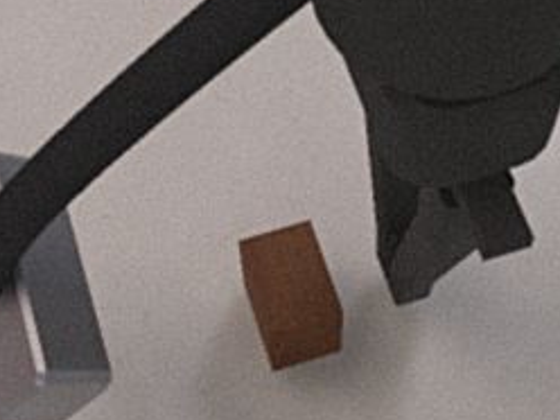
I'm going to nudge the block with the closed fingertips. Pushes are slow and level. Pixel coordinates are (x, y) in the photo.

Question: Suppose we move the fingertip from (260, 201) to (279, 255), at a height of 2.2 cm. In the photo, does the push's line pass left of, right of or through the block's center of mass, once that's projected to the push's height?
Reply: Through it

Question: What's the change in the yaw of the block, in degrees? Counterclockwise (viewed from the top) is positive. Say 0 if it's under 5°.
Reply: 0
